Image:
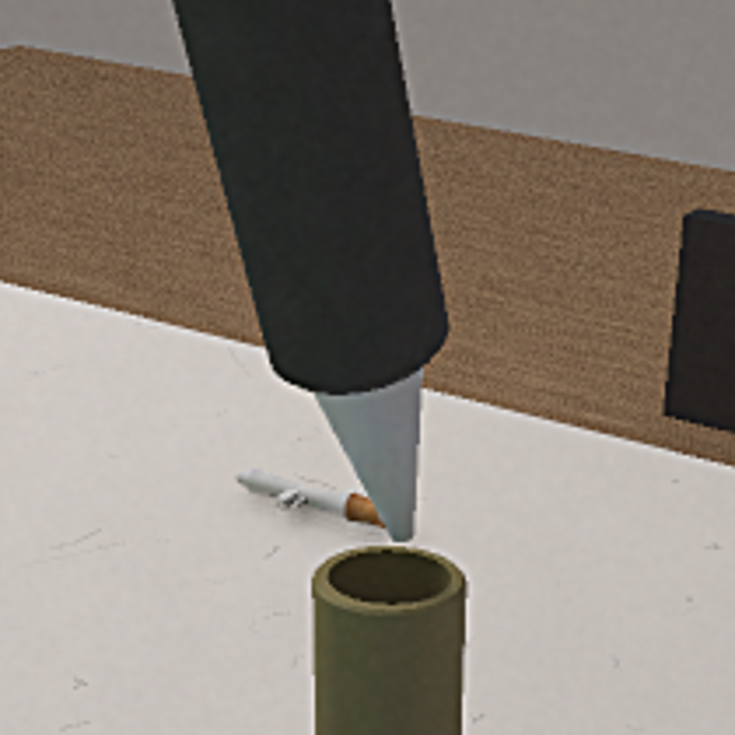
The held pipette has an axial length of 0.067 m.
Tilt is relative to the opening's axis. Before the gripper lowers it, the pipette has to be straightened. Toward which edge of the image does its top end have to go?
Right
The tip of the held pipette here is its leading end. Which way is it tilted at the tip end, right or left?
right
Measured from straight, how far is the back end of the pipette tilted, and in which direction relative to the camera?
10°, toward the camera
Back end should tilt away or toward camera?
away
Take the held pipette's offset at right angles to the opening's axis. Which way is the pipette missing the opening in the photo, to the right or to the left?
It's missing it to the right.
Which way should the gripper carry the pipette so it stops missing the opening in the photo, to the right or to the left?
It should carry it to the left.
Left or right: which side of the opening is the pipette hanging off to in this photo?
right
